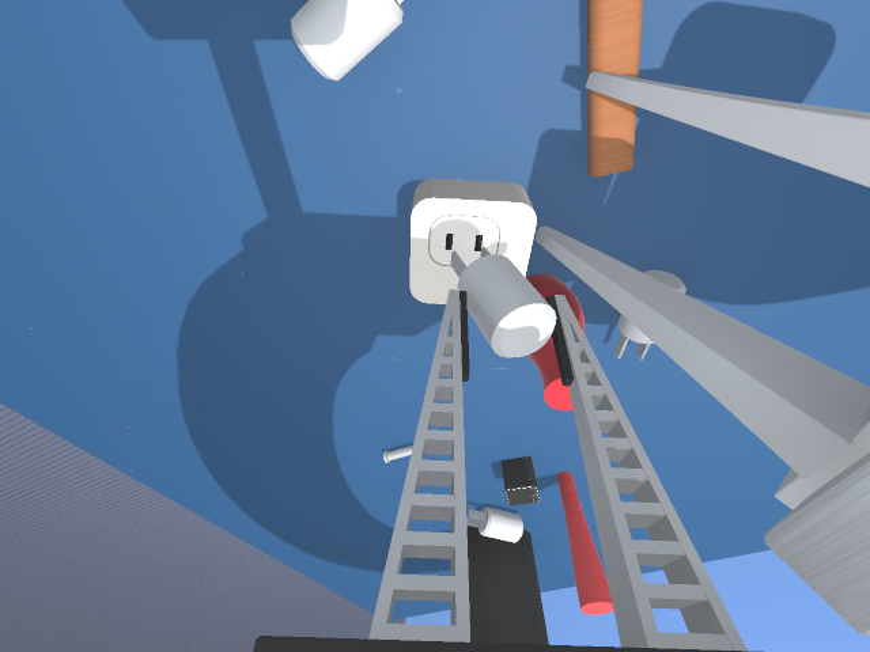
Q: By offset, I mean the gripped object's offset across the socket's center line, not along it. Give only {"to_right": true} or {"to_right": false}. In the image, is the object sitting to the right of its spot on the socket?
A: {"to_right": true}
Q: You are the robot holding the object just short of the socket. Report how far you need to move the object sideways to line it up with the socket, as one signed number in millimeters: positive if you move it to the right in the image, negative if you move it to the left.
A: -1.0 mm
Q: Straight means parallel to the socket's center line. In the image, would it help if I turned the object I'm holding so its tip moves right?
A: Yes
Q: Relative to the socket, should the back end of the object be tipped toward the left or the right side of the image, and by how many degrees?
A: Toward the left side, 19 degrees
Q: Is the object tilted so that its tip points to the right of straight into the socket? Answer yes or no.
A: no
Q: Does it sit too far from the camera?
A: No.
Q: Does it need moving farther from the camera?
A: Yes.
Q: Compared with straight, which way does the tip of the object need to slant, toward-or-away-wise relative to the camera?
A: Away from the camera
